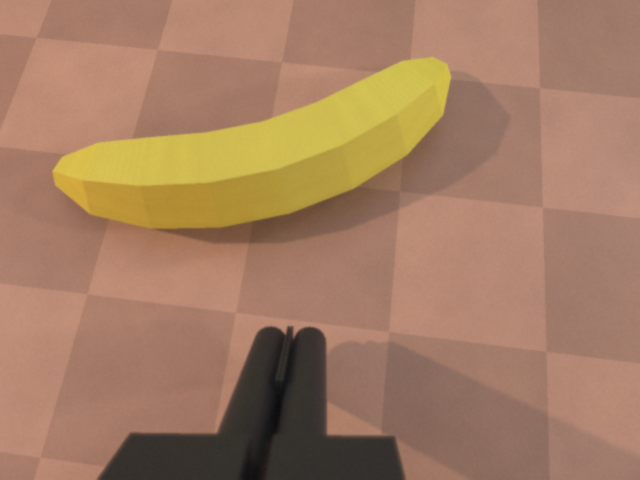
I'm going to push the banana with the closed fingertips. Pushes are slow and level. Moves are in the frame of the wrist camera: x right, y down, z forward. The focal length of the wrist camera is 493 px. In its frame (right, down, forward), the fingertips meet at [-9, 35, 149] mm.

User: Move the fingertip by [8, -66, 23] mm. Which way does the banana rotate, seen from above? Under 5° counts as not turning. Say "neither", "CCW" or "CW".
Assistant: CCW
